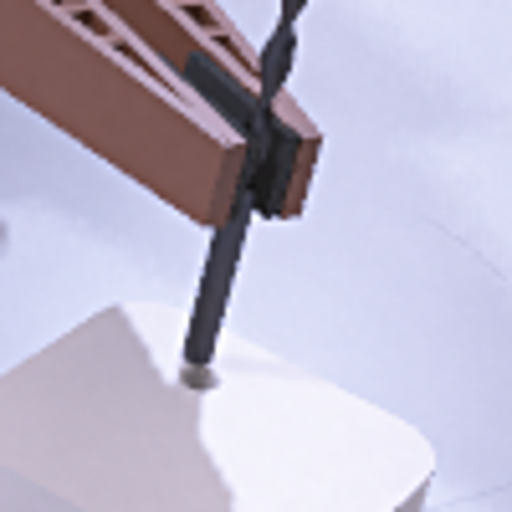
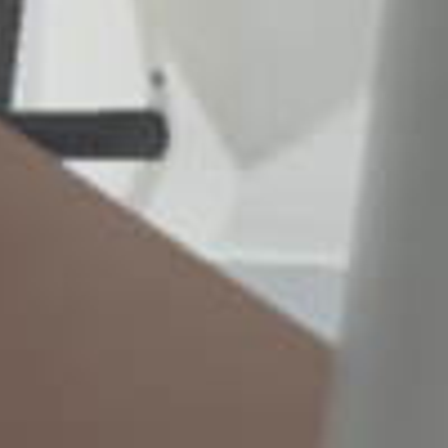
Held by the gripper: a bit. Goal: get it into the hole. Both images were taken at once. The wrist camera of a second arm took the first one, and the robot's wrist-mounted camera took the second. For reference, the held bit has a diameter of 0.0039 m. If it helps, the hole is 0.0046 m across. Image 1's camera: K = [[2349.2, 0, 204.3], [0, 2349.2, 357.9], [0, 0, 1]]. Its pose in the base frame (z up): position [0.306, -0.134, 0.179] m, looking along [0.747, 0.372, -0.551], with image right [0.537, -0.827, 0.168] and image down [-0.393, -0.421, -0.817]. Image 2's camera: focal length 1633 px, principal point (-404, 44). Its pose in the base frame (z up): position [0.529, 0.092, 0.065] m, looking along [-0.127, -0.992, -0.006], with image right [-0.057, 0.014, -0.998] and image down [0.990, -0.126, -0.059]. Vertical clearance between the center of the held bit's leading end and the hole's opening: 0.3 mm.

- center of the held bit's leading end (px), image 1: (195, 359)
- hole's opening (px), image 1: (200, 378)
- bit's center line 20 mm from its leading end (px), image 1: (234, 217)
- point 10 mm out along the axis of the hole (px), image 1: (214, 309)
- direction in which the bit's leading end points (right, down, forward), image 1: [-0.22, 0.83, 0.51]
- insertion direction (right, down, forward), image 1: [-0.17, 0.82, 0.55]
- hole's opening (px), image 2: (154, 101)
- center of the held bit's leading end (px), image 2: (162, 135)
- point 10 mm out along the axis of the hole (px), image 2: (21, 93)
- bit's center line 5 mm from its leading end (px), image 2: (93, 135)
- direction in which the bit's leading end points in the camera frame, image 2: [1.00, -0.01, -0.01]
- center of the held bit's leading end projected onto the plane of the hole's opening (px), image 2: (165, 135)
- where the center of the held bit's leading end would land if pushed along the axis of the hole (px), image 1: (195, 360)
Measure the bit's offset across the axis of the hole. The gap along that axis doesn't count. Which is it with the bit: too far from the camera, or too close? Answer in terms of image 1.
Too far from the camera, 4 mm.
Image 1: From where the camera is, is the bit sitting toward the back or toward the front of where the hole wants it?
back
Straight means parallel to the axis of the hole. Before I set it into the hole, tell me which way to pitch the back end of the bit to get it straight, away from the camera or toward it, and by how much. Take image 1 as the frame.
Toward the camera by 2°
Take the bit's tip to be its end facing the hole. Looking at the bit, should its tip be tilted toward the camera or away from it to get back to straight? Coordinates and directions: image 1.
away
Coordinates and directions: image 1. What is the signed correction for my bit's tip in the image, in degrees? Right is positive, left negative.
3°
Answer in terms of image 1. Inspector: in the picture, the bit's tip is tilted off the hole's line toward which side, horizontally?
Left
